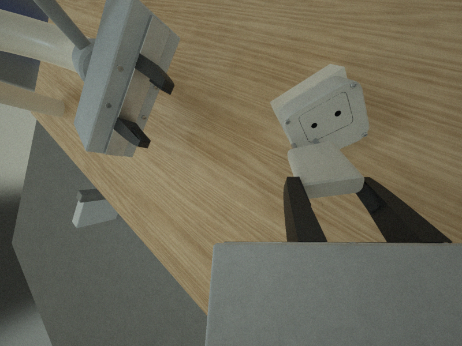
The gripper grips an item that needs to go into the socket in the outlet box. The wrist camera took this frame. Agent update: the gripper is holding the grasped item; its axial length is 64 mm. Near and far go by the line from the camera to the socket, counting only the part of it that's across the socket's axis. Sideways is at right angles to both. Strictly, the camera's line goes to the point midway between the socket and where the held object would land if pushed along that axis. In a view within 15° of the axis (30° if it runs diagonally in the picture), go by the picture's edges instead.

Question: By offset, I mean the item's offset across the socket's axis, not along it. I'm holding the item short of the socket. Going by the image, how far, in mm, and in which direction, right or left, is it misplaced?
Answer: 24 mm, left

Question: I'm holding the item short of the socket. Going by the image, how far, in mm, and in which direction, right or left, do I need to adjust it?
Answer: 24 mm, right

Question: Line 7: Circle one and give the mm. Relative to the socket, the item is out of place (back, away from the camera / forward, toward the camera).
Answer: Back, away from the camera, 6 mm

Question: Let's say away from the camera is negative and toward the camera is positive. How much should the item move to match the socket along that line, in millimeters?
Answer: +6 mm

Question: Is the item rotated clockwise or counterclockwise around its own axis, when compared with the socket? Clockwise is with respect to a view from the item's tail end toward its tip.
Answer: clockwise

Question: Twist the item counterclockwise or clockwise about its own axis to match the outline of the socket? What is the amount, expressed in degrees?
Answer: counterclockwise, 17°

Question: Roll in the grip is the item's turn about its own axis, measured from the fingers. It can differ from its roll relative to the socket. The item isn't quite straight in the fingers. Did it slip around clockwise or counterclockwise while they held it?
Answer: It slipped around counterclockwise, 17 degrees.

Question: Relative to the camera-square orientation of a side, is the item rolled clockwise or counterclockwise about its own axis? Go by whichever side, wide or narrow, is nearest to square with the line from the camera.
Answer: clockwise
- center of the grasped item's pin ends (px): [304, 142]
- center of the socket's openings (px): [325, 119]
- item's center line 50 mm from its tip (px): [322, 175]
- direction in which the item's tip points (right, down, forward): [0.10, -0.60, 0.79]
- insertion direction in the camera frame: [0.07, -0.62, 0.78]
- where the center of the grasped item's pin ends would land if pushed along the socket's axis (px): [303, 142]
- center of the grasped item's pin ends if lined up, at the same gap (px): [325, 119]
